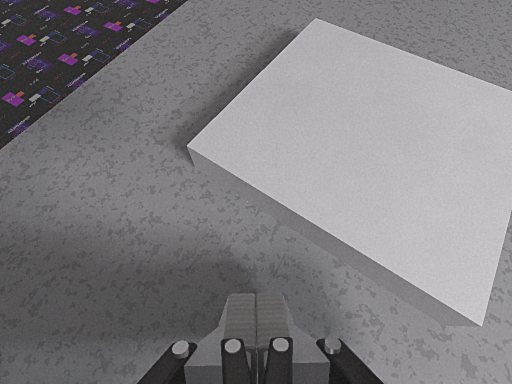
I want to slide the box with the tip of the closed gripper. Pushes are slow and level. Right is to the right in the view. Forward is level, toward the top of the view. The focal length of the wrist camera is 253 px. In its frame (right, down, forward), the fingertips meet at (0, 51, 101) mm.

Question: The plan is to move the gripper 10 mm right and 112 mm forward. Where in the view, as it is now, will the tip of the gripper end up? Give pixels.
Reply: (273, 110)

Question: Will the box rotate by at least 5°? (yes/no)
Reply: yes
